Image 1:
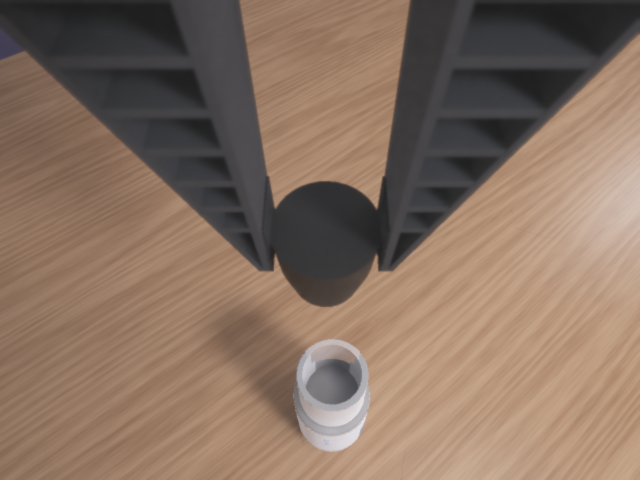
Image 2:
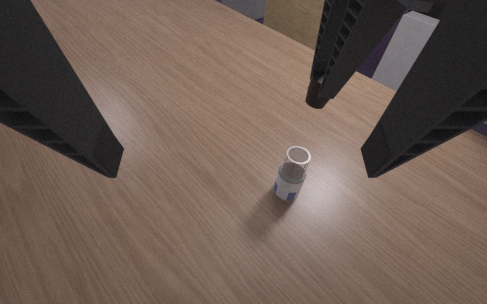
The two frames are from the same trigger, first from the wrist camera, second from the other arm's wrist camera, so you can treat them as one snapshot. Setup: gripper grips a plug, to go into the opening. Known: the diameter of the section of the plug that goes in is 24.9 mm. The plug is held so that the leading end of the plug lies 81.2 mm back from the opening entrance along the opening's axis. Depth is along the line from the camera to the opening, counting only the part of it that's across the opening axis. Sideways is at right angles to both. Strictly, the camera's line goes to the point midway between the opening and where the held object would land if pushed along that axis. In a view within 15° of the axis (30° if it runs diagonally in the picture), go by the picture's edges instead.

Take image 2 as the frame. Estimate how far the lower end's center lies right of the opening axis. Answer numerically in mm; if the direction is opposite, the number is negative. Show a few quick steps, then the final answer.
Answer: Lower end at [314, 102], opening at [298, 154]
Gap along the axis ≈ 81.2 mm
Pushed straight in, it lands at [296, 156]
Its miss has a component of 1.8 px left
Scale that way ≈ 0.82 px/mm
Offset = 1.8 / 0.82 = 2.2 mm
So: -2.2
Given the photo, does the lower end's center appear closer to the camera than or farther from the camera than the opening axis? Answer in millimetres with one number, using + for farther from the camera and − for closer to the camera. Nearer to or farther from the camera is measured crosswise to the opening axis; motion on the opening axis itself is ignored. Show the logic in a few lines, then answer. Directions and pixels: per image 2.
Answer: Image 2: lower end at [314, 102], opening at [298, 154]
Image 1: lower end at [325, 274], opening at [332, 373]
Let g be the gap along the axis, d the offset away from image 2's camera, and s the offset to the right in image 2
s ≈ -2.2 mm
In image 2 it looks 55.0 mm out along the axis: 0.71 g + 0.7 d = 55.0
In image 1 it looks -2.5 mm across the axis (right is positive): 0.91 d - 0.41 s = -2.5
Solving: g = 81.2 mm, d = -3.7 mm
So: -3.7
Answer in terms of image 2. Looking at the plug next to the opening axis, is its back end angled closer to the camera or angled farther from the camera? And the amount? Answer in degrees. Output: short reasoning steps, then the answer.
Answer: Lower end at [314, 102]
10 mm back along its center line: [318, 94]
If it were straight, that would be at [317, 94]
The difference has a component of 0.3 px farther from the camera
At about 0.56 px/mm, that's 0.3 / 0.56 = 0.5 mm
Its back end leans asin(0.5 / 10) = 3° that way, so its lower end points closer to the camera
So: Farther, 3°
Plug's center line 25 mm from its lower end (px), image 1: [325, 233]
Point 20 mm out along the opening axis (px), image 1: [332, 357]
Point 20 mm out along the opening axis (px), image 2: [302, 143]
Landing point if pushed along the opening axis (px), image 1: [326, 365]
